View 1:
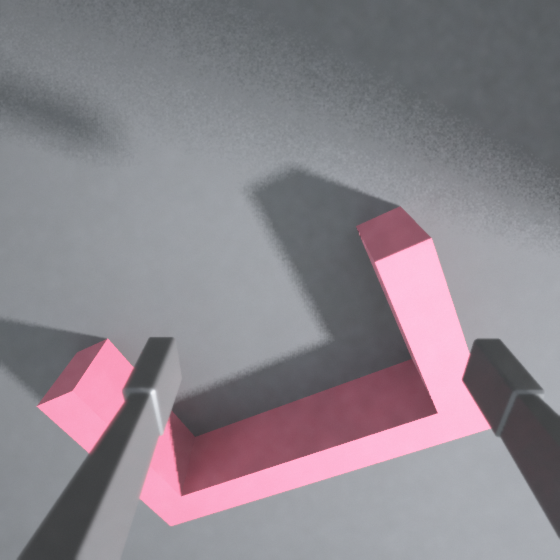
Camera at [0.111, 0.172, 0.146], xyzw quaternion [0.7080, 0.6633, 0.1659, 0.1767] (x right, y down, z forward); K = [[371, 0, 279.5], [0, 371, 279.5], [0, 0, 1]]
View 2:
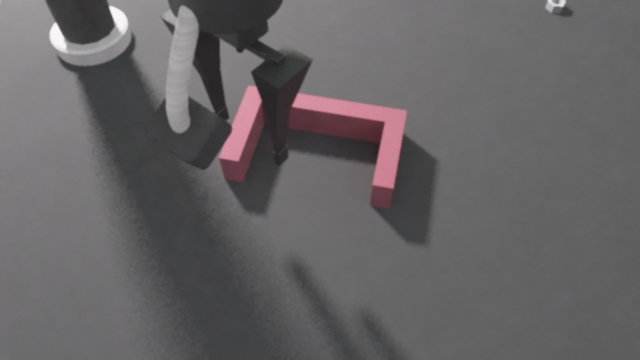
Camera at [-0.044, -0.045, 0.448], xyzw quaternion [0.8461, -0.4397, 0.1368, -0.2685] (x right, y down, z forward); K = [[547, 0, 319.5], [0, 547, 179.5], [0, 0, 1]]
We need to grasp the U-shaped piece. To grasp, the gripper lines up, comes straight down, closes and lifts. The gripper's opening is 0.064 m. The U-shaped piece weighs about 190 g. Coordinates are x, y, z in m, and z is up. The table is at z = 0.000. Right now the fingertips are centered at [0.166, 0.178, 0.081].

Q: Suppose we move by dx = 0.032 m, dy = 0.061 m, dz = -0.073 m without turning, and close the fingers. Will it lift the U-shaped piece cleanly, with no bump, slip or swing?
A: No

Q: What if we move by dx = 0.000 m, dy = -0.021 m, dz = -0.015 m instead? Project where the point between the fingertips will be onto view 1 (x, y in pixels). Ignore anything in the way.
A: [234, 326]

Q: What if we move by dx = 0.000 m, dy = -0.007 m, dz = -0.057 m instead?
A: [287, 255]

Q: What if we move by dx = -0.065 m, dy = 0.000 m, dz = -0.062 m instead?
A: [298, 42]

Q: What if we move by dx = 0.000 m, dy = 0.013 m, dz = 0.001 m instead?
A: [383, 359]
